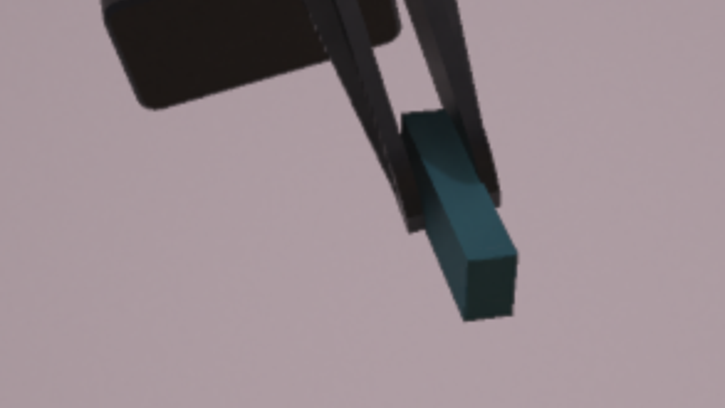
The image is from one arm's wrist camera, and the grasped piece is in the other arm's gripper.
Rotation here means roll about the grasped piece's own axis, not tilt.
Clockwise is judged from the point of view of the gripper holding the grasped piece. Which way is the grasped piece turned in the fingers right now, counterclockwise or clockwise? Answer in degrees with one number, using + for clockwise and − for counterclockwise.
-13
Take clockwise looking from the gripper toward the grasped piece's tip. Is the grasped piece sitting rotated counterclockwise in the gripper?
Yes
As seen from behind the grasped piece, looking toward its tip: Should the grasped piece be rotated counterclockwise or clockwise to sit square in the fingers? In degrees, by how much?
13 deg clockwise
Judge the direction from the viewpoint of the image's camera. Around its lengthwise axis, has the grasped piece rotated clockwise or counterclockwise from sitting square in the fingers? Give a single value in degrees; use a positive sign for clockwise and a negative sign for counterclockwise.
+13
